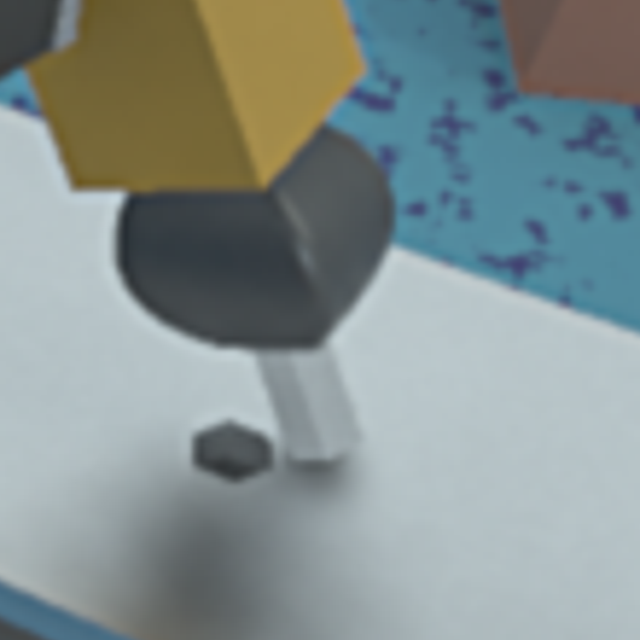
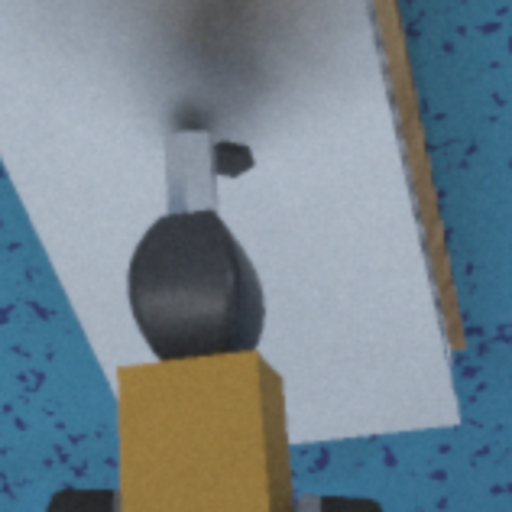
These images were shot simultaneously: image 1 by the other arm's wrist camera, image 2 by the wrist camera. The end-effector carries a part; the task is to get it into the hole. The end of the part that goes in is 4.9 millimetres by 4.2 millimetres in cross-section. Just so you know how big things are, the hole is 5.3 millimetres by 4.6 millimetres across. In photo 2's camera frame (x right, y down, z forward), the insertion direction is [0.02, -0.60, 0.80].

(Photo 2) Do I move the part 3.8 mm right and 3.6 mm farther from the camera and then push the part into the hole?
Not yet. Tilt the part's tail end 6 degrees left and 24 degrees closer to the camera, pivoting on its tip. Then make that move, and push it straight in.
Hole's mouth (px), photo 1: (232, 451)
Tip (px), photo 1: (326, 438)
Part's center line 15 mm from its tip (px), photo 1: (249, 223)
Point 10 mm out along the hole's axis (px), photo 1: (246, 326)
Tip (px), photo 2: (189, 139)
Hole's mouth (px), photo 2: (228, 159)
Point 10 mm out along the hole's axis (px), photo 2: (226, 241)
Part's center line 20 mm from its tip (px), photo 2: (202, 360)
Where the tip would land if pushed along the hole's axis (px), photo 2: (189, 130)
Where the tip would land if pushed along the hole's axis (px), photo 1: (324, 452)
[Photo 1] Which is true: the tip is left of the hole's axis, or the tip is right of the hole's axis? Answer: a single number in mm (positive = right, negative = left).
5.2
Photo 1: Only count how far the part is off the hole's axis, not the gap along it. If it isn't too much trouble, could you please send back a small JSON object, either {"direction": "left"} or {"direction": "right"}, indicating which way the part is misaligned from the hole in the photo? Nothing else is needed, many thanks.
{"direction": "right"}
